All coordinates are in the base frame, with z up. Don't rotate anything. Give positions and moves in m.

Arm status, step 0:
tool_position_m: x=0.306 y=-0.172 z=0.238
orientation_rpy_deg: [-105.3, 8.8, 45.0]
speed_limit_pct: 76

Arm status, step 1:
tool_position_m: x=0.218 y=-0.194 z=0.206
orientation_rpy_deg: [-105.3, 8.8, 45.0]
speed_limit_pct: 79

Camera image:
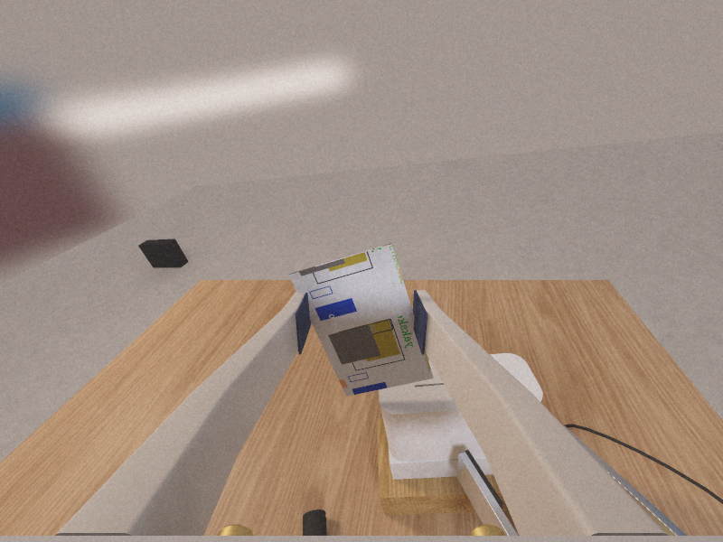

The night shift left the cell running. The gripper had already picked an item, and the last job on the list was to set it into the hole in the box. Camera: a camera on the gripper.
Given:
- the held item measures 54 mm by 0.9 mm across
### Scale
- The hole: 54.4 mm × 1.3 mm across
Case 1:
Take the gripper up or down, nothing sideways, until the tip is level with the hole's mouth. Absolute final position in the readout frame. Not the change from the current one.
x=0.218 y=-0.194 z=0.197

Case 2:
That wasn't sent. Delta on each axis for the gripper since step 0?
x=-0.088 y=-0.022 z=-0.032

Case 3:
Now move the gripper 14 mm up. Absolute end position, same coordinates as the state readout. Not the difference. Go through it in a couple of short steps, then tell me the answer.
Now at x=0.218 y=-0.194 z=0.206
Move by x=0.000 y=0.000 z=0.014
x: 0.218 + 0.000 = 0.218
y: -0.194 + 0.000 = -0.194
z: 0.206 + 0.014 = 0.220
Answer: x=0.218 y=-0.194 z=0.220
